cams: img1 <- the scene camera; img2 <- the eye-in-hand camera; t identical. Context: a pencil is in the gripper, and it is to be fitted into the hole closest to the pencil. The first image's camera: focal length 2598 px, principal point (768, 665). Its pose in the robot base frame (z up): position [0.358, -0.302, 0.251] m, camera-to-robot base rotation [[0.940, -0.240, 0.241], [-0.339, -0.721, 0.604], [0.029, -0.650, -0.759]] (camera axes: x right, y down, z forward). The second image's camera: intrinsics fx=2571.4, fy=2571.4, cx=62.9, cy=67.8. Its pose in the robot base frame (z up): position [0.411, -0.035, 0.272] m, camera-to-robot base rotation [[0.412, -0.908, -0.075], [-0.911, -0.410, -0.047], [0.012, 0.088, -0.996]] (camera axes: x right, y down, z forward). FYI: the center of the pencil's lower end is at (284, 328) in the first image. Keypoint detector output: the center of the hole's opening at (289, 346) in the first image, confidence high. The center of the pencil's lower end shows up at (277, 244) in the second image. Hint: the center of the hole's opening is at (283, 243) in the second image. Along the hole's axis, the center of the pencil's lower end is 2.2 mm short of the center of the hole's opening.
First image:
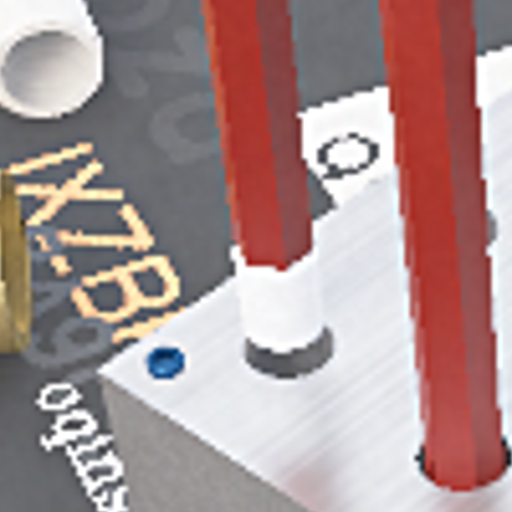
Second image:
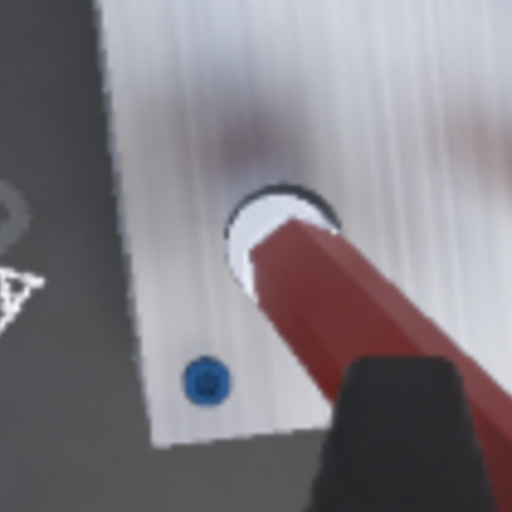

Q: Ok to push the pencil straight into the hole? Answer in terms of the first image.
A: No. Tilt the pencil's back end 2 degrees away from the camera, pivoting on its leading end. Shift the pencil 0.8 mm toward the camera. Then slide it straight in.
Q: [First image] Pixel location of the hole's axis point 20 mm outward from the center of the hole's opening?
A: (269, 213)
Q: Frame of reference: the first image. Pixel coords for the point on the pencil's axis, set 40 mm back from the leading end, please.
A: (251, 52)
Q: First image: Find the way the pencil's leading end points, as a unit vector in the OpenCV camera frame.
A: [-0.06, 0.62, 0.78]
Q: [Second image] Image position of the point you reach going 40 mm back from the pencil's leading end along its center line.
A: (352, 329)
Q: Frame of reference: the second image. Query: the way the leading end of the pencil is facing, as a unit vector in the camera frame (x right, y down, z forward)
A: [-0.06, -0.09, 0.99]
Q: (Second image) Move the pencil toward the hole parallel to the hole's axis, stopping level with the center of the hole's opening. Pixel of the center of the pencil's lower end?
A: (275, 241)
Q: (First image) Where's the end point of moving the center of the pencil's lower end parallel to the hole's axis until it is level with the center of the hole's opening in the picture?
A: (286, 342)
